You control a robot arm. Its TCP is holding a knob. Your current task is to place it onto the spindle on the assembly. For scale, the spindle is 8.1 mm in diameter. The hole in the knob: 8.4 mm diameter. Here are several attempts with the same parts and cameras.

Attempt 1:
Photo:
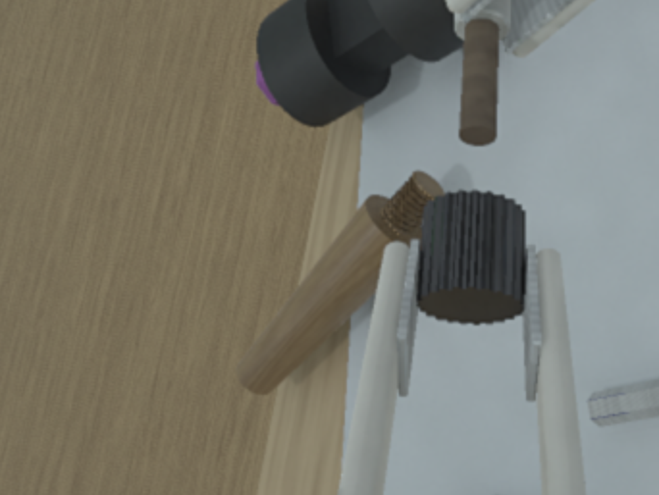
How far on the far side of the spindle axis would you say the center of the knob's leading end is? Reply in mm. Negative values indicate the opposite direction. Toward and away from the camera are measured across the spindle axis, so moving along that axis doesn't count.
0.0
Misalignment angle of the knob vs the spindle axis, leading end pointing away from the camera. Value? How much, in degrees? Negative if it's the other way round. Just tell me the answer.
0
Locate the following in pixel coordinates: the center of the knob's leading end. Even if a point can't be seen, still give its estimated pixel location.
(474, 213)

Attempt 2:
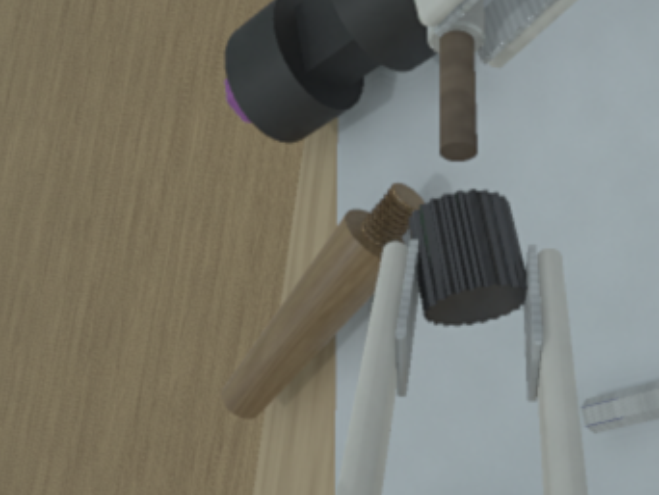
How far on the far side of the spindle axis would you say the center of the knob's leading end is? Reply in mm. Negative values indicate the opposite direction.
1.4
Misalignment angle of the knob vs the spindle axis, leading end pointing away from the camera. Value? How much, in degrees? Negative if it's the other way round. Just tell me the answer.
0
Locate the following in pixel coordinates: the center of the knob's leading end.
(459, 214)

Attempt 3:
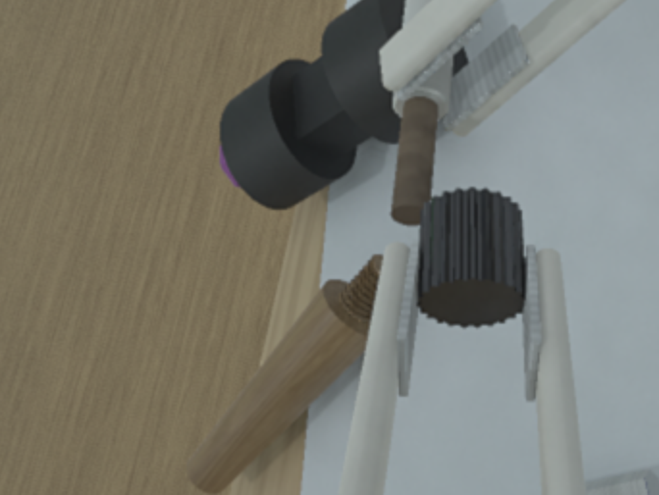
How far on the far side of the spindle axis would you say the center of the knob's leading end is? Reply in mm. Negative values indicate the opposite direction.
-3.8
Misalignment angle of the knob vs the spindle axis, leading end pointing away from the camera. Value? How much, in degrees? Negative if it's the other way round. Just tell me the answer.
0
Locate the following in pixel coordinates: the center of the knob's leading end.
(471, 216)

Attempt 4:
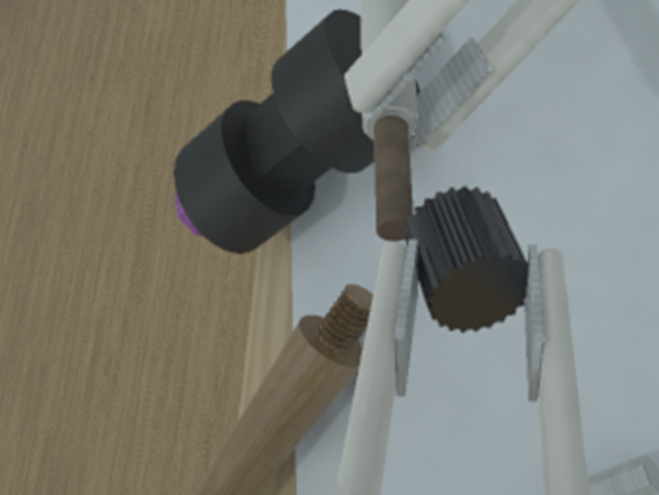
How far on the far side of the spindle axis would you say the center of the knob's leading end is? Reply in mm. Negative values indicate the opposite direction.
-5.0
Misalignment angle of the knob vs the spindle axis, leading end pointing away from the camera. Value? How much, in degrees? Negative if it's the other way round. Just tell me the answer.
12
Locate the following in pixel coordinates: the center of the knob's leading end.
(453, 225)

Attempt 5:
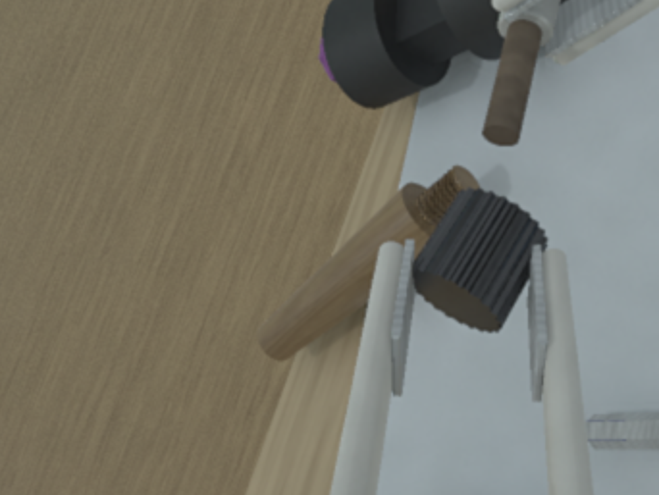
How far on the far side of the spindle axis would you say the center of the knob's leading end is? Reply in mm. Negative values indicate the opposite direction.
0.7
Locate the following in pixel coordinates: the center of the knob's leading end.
(501, 220)

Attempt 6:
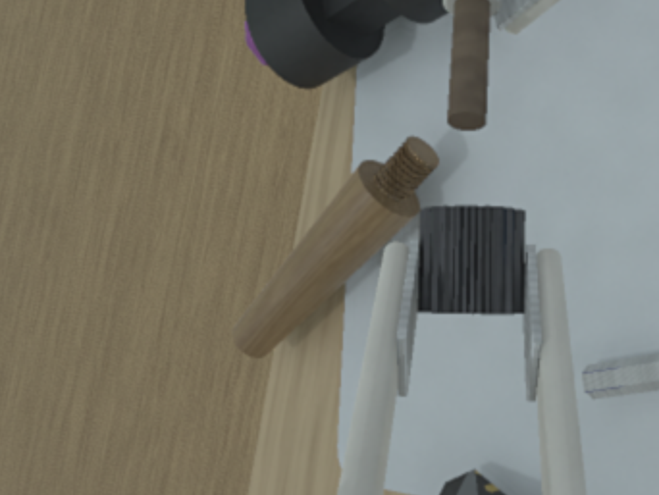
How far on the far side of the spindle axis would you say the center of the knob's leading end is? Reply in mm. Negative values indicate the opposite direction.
2.6
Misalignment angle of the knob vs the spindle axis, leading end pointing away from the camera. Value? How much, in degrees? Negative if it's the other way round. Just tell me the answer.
-16
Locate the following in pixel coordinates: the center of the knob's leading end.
(472, 210)

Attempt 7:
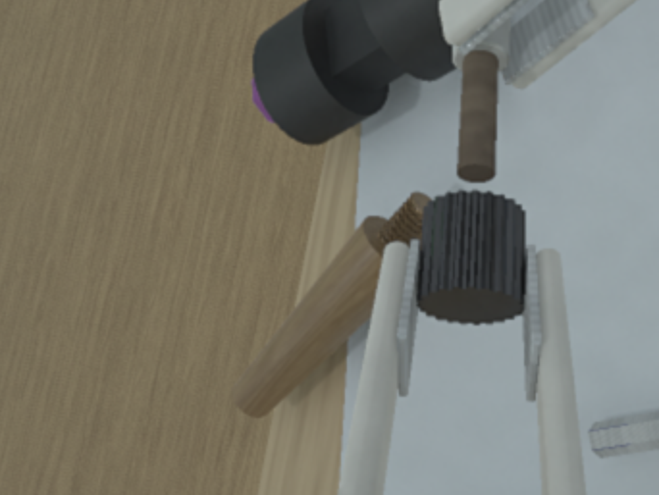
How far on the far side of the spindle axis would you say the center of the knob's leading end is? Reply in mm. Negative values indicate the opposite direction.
0.0
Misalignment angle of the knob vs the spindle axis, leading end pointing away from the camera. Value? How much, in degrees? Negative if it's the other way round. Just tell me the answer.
0
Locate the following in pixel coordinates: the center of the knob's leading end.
(474, 213)

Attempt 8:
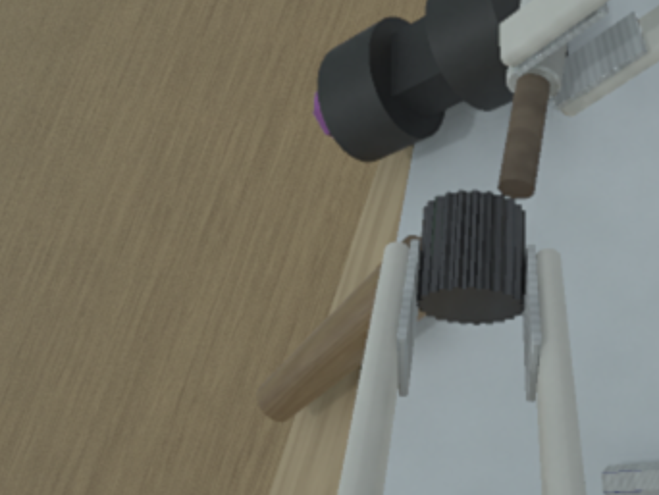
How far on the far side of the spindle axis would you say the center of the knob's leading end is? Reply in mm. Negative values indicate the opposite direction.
-5.2
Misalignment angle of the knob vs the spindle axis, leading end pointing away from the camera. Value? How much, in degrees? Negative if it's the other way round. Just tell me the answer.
-3
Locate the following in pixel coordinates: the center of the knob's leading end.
(474, 213)
